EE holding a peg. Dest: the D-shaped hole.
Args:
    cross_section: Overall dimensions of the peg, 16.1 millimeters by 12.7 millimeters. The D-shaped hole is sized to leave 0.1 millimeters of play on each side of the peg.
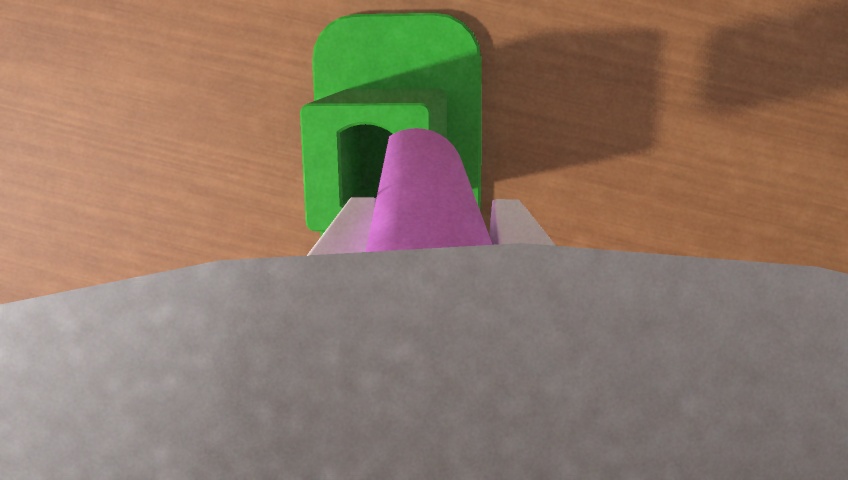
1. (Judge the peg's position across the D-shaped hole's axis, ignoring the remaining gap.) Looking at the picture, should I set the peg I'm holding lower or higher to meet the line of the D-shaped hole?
lower
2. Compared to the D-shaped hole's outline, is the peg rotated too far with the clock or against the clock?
with
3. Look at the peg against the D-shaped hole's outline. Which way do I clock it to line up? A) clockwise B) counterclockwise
B
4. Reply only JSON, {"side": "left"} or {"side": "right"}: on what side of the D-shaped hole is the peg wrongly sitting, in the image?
{"side": "right"}
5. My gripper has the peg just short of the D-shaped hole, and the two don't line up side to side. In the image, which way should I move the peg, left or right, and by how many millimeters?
Left, 10.4 mm
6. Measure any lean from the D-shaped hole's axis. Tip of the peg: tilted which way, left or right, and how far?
7° to the left
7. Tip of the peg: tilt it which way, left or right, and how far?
7° to the right
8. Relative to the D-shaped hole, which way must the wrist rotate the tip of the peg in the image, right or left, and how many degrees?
Right, 7 degrees
